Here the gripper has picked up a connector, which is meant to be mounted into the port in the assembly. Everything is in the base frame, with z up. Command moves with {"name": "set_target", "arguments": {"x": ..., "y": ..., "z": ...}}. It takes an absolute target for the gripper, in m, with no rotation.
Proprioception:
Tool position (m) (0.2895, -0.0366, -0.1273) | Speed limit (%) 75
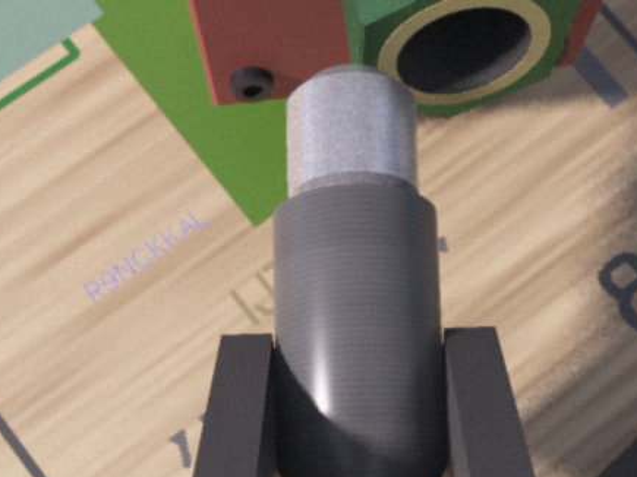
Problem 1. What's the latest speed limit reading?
75%
